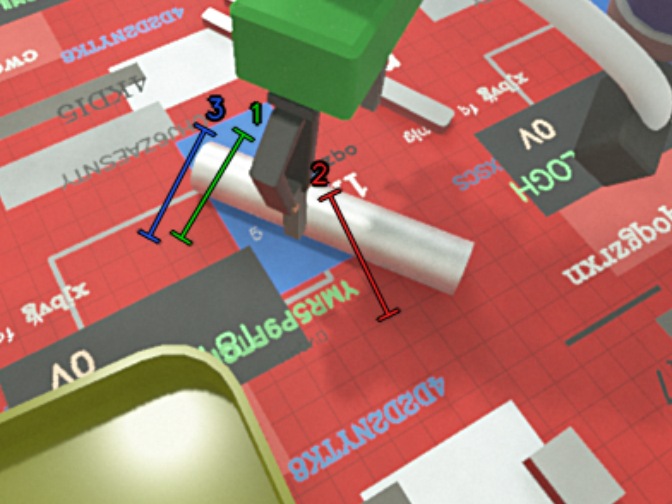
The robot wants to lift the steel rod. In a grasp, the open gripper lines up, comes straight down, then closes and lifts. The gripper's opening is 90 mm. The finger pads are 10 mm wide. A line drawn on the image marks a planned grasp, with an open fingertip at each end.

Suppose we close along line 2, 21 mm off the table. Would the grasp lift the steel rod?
No.
